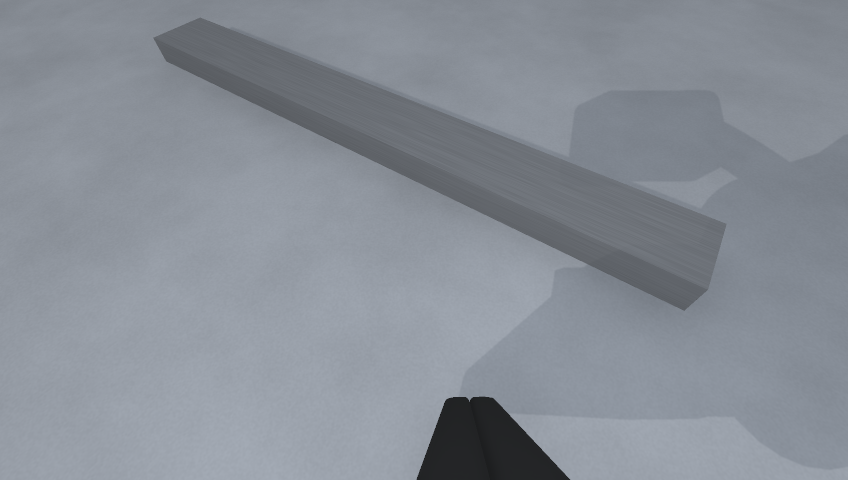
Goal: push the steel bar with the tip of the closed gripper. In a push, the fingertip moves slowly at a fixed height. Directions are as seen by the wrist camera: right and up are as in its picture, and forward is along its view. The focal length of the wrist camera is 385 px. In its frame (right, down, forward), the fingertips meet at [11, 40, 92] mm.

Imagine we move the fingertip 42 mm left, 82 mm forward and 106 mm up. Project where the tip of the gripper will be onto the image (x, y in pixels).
[354, 94]

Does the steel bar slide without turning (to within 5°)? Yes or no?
Yes
